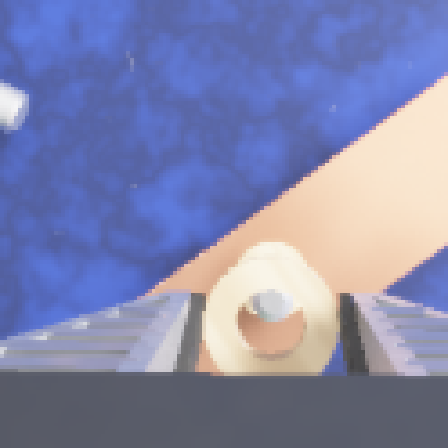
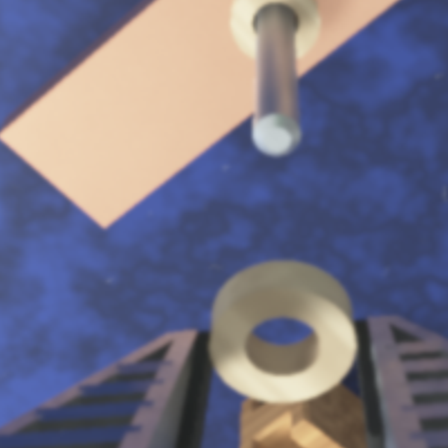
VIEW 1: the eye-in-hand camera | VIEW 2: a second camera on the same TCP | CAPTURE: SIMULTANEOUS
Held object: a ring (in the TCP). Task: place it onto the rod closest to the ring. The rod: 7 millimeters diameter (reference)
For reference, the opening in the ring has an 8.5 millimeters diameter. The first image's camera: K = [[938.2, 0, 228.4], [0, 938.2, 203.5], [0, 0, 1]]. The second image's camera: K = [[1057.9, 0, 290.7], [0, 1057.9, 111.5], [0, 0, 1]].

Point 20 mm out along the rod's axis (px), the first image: [272, 315]
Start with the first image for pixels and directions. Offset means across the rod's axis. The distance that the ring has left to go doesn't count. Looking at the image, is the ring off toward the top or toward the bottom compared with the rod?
It's off toward the top of the image.
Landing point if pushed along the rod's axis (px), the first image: [271, 291]
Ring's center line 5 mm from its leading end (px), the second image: [282, 345]
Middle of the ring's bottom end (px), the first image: [271, 319]
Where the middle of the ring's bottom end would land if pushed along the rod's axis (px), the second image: [279, 149]
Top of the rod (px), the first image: [272, 301]
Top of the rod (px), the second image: [277, 139]
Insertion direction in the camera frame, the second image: [-0.02, -0.47, 0.88]
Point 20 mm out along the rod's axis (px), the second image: [278, 216]
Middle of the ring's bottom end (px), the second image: [282, 316]
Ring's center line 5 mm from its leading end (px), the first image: [271, 324]
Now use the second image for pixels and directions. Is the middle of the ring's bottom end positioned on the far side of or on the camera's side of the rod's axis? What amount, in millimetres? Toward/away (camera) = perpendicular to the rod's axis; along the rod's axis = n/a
Far side, 1.7 mm
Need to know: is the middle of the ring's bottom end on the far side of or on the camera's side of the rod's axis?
Far side
